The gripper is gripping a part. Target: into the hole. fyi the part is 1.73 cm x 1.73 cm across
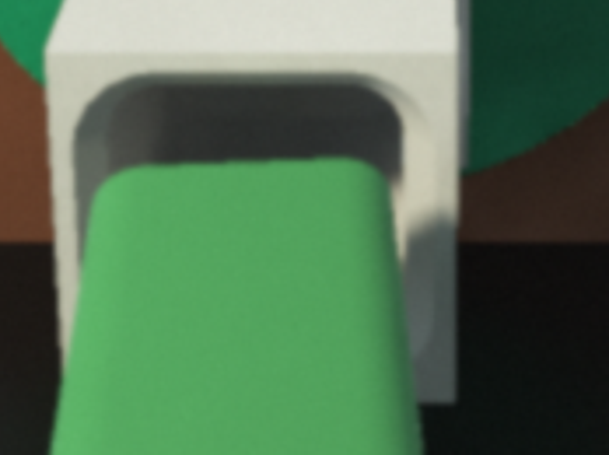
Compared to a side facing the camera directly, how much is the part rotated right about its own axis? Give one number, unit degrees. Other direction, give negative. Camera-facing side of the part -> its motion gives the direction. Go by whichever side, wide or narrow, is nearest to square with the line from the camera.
-2
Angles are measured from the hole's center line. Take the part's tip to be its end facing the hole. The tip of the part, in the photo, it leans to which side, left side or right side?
left
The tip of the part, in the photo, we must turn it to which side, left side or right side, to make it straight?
right
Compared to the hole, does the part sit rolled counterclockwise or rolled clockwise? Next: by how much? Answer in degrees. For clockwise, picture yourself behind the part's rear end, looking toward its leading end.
0°
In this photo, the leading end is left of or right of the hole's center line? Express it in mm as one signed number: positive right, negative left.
-0.2
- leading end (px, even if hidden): (245, 288)
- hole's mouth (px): (255, 232)
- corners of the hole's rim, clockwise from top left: (99, 98), (405, 98), (405, 360), (112, 360)
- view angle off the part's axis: 36°
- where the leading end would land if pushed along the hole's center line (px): (254, 220)
